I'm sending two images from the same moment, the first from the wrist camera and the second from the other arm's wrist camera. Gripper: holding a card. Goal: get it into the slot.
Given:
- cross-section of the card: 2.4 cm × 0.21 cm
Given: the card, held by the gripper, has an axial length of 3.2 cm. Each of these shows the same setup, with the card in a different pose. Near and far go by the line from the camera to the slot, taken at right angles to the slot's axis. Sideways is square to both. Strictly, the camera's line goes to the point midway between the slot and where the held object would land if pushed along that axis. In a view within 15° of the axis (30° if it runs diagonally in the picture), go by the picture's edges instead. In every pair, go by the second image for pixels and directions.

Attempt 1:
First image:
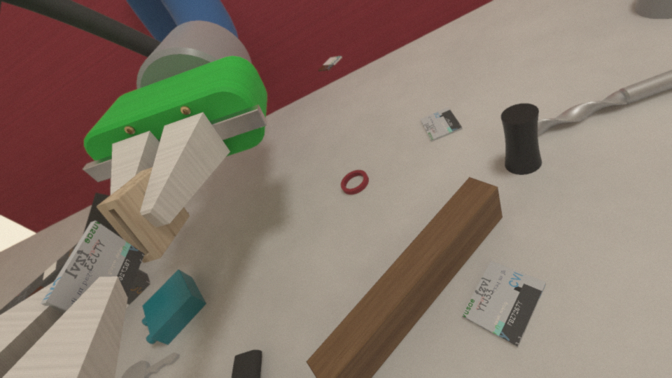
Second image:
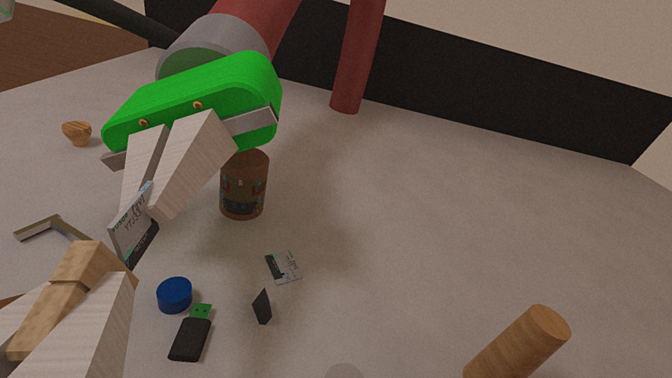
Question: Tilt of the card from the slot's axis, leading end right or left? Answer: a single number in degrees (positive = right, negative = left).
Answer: -9
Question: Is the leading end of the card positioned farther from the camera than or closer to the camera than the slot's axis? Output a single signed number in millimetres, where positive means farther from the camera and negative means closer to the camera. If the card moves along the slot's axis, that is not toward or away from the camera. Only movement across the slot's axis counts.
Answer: -1.7
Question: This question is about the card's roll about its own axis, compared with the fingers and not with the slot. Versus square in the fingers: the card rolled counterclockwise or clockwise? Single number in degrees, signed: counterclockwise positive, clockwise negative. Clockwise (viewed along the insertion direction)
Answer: +23
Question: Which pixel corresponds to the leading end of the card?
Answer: (118, 252)
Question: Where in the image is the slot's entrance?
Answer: (109, 262)
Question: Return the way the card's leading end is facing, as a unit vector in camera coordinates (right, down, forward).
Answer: [0.07, 0.54, -0.84]
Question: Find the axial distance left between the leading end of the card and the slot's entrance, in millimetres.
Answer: 3.8 mm

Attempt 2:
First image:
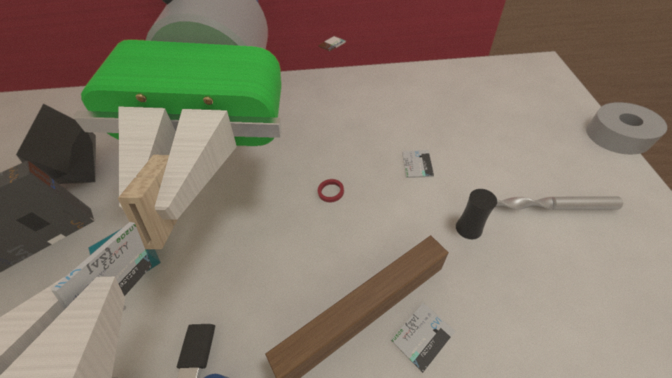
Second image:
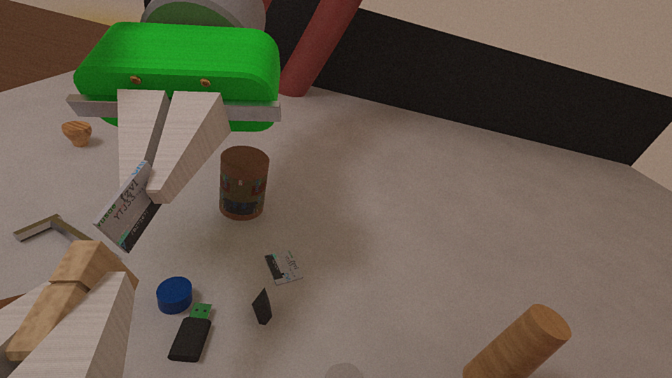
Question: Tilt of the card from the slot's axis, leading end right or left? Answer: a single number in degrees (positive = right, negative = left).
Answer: -8
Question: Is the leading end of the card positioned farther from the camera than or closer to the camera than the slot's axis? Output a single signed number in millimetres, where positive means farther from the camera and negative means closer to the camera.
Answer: +3.1
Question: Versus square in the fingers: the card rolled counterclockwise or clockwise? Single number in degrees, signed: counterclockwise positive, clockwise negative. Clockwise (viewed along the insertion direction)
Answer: 0
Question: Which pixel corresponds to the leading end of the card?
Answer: (111, 239)
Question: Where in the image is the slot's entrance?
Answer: (109, 262)
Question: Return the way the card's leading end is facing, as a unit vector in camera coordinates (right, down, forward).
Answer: [-0.18, 0.77, -0.61]
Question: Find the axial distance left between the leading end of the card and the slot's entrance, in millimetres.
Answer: 10.4 mm

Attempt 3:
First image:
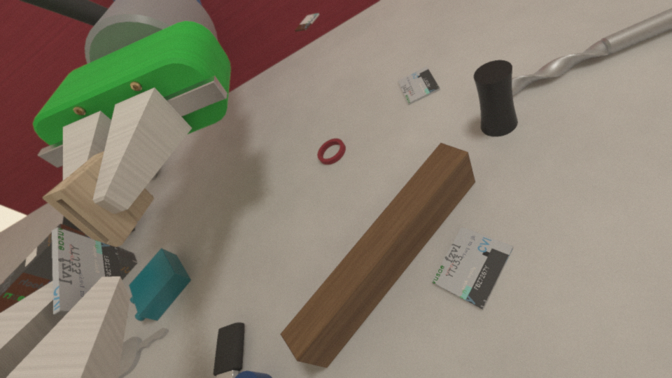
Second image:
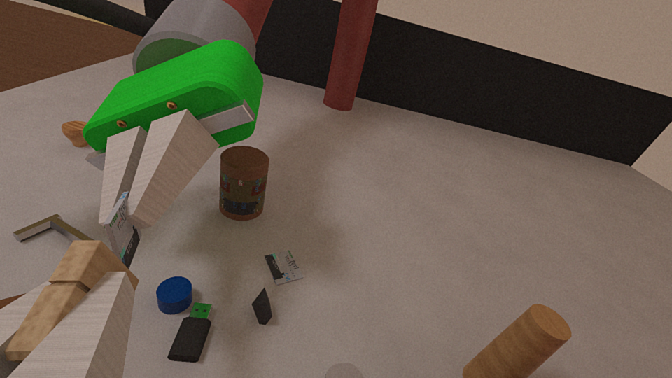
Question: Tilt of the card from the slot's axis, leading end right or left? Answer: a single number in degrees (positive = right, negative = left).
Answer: 0
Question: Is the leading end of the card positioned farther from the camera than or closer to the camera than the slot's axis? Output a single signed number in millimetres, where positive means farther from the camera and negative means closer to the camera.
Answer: +4.5
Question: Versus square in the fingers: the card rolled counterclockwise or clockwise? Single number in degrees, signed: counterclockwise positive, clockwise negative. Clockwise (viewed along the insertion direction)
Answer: +21
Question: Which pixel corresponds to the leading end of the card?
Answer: (115, 250)
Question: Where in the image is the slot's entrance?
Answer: (109, 262)
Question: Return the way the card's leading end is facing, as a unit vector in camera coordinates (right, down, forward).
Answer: [0.37, 0.37, -0.85]
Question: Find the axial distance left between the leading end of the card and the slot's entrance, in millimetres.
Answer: 7.3 mm

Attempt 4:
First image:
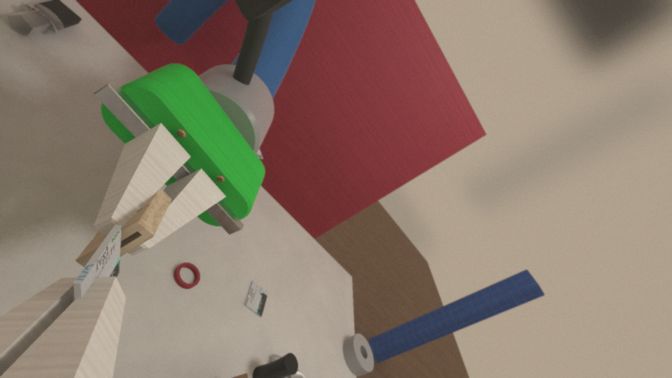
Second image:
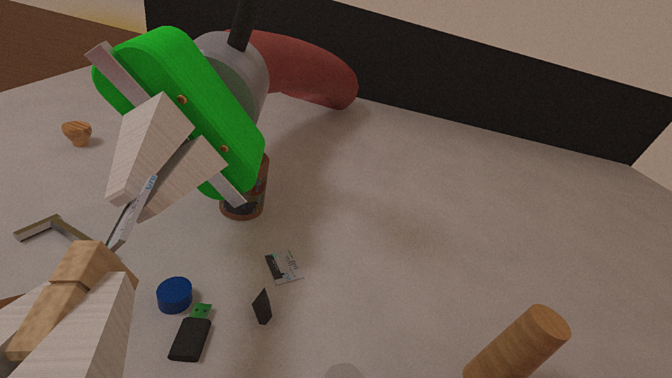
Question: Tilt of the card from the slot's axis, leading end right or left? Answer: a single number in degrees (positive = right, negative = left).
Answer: 0
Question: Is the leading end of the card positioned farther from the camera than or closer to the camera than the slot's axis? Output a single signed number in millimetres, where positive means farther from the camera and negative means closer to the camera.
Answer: -1.9
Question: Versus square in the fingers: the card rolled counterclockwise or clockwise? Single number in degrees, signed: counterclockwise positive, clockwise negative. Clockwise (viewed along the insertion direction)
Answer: -15
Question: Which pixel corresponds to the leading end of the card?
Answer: (109, 253)
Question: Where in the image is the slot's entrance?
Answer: (109, 262)
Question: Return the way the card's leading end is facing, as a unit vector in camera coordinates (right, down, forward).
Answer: [0.05, 0.75, -0.66]
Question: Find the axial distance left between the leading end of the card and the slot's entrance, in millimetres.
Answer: 2.7 mm
